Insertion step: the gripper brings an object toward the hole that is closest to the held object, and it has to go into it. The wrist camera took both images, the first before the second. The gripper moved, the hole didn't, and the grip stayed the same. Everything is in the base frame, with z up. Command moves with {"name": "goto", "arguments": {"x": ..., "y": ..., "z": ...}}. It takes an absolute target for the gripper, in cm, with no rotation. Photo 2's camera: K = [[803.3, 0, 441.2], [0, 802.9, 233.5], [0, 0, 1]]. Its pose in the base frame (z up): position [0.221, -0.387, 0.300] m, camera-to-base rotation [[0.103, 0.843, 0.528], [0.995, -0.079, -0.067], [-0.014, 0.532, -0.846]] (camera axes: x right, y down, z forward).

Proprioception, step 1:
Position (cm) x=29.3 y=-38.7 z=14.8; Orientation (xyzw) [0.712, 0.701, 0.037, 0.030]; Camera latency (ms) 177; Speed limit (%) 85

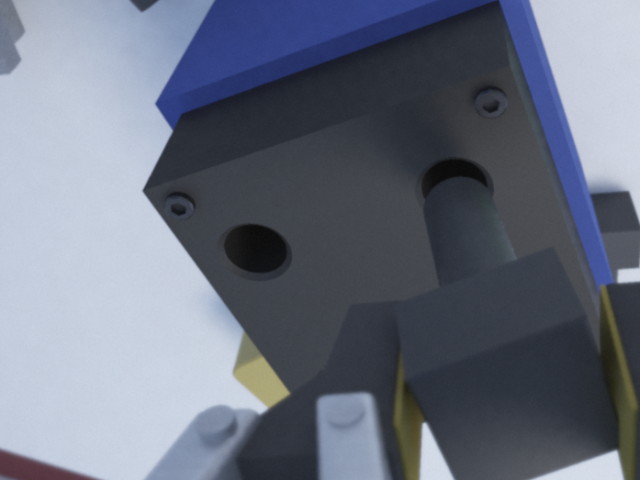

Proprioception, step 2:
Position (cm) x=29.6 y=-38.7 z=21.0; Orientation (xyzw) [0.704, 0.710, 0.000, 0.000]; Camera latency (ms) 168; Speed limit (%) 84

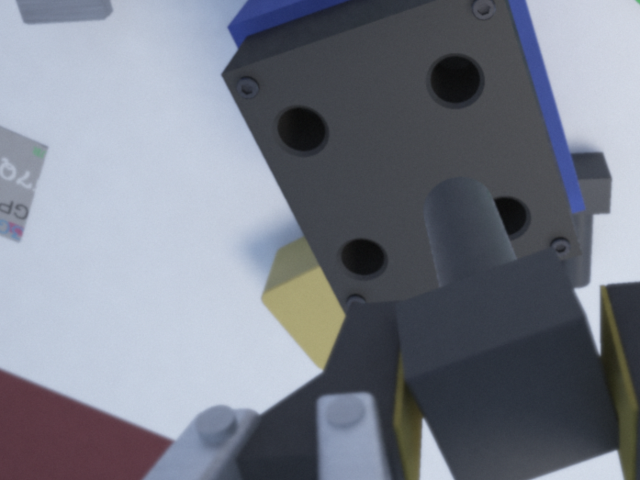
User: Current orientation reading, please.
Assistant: [0.704, 0.710, 0.000, 0.000]

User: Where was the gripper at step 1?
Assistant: x=29.3 y=-38.7 z=14.8
